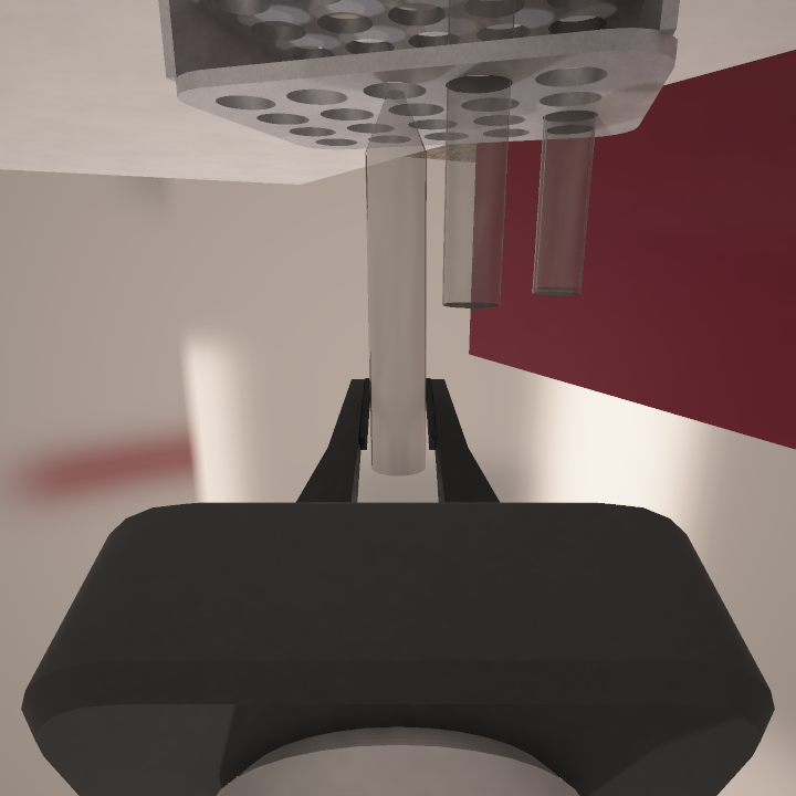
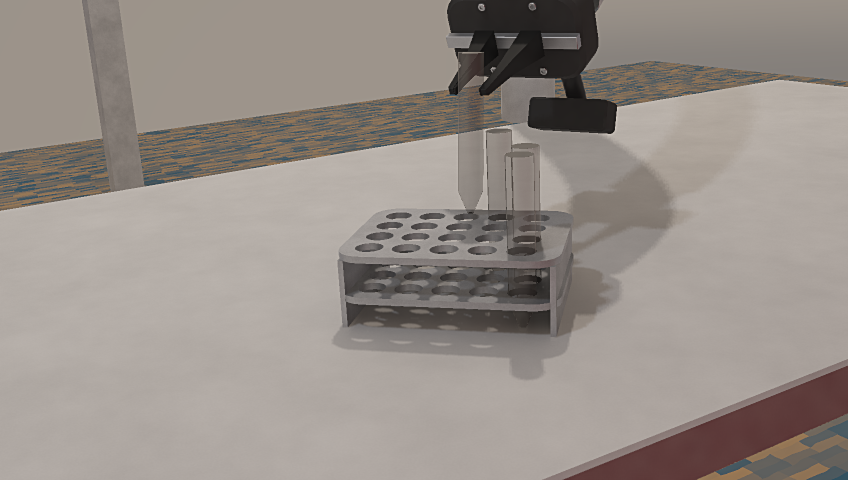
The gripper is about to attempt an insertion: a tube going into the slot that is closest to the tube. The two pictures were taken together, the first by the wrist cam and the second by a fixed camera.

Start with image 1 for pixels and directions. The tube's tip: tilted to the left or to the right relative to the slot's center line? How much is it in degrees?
Left, 0.5 degrees

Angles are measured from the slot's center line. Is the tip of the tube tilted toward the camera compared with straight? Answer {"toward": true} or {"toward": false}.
{"toward": false}

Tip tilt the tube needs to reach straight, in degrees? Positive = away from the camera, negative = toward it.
-4.0°

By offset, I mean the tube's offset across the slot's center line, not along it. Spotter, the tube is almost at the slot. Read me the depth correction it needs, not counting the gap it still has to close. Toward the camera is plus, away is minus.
-5 mm
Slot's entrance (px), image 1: (394, 91)
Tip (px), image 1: (395, 92)
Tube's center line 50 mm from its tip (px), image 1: (397, 304)
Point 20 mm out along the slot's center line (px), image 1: (394, 178)
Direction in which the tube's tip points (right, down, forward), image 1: [-0.01, -0.98, -0.20]
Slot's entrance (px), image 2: (466, 217)
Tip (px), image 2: (470, 212)
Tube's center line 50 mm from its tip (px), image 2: (470, 129)
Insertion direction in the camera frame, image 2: [0.05, 0.95, 0.29]
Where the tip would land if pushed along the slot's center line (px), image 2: (470, 215)
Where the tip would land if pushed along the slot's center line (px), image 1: (395, 86)

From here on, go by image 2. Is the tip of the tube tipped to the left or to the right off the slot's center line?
Left

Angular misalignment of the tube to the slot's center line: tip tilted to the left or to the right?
Left
